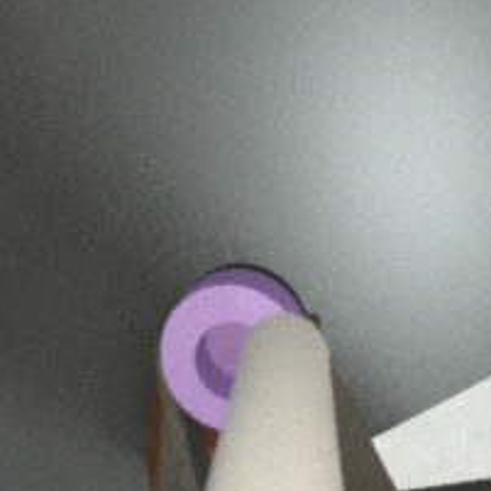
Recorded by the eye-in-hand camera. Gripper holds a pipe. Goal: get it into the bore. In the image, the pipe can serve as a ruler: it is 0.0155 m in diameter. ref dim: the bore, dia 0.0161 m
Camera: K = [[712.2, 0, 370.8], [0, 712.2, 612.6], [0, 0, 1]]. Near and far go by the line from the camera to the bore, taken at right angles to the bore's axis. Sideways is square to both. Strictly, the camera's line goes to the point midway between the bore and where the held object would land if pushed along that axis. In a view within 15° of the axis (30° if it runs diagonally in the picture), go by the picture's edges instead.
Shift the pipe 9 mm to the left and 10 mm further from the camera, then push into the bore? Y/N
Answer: Yes. It's already straight, so go ahead.
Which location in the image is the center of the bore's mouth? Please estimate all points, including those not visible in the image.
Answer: [234, 363]
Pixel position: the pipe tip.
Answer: [285, 357]
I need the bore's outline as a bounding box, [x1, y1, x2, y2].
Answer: [194, 321, 274, 402]
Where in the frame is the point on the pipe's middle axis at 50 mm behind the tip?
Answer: [277, 473]
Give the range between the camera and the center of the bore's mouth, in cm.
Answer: 15.7 cm
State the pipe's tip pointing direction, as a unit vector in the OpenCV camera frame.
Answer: [-0.08, -0.58, 0.81]
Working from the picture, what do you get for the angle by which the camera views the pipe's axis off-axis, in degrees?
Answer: 16 deg
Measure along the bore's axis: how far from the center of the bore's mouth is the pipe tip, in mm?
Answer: 17 mm
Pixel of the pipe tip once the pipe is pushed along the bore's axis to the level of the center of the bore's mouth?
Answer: [290, 332]
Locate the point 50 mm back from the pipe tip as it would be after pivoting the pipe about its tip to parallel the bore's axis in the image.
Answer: [262, 474]
